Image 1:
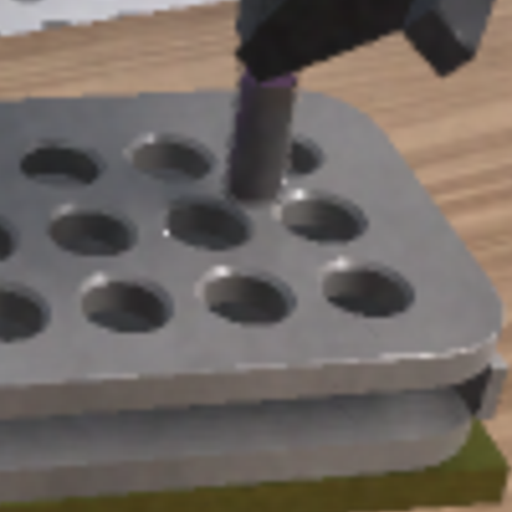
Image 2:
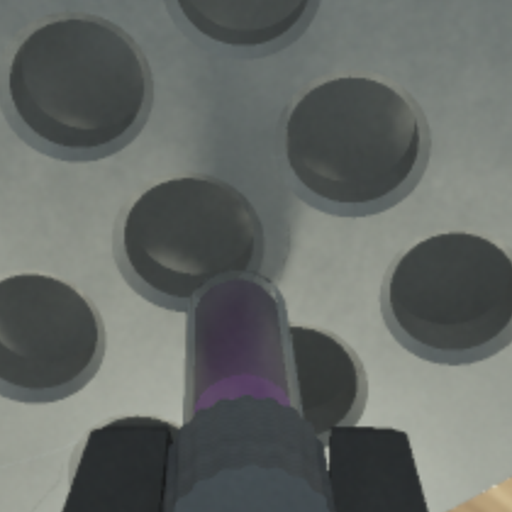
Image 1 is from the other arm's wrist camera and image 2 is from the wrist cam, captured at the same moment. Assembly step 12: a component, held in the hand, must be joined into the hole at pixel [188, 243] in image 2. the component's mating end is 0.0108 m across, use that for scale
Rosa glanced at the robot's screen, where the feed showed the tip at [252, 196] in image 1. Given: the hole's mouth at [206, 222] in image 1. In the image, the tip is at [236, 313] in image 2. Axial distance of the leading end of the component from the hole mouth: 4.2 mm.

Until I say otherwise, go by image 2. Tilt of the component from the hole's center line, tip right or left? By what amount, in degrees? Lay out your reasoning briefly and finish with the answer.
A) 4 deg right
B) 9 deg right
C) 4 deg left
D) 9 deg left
Tip at [236, 313]
30 mm back along its center line: [245, 463]
If it were straight, that would be at [215, 485]
The difference has a component of 25.6 px right
At about 11.93 px/mm, that's 25.6 / 11.93 = 2.1 mm
Its rear end leans asin(2.1 / 30) = 4° that way, so its tip points left
Answer: C

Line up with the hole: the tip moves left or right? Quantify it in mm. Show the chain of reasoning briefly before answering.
Tip at [236, 313], hole at [188, 243]
Gap along the axis ≈ 4.2 mm
Pushed straight in, it lands at [238, 294]
Its miss has a component of 58.6 px right
Scale that way ≈ 9.15 px/mm
Offset = 58.6 / 9.15 = 6.4 mm
Answer: 6.4 mm left

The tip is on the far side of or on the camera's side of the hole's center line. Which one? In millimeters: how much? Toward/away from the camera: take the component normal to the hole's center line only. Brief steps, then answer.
Image 2: tip at [236, 313], hole at [188, 243]
Image 1: tip at [252, 196], hole at [206, 222]
Let g be the gap along the axis, d the offset away from image 2's camera, and s the offset to the right in image 2
s ≈ 6.4 mm
In image 2 it looks 6.1 mm out along the axis: 0.43 g + 0.9 d - 0.05 s = 6.1
In image 1 it looks 6.0 mm out along the axis: 0.83 g - 0.18 d + 0.53 s = 6.0
Solving: g = 4.2 mm, d = 5.1 mm
Answer: 5.1 mm to the far side

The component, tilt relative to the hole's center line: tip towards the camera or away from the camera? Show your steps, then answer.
Tip at [236, 313]
30 mm back along its center line: [245, 463]
If it were straight, that would be at [215, 485]
The difference has a component of 25.4 px towards the camera
At about 10.38 px/mm, that's 25.4 / 10.38 = 2.4 mm
Its rear end leans asin(2.4 / 30) = 5° that way, so its tip points away from the camera
Answer: away
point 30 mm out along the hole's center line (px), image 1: [235, 75]
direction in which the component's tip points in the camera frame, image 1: [-0.02, 0.86, 0.51]
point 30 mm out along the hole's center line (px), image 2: [154, 393]
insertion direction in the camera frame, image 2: [0.02, -0.27, 0.96]
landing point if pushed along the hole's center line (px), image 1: [248, 215]
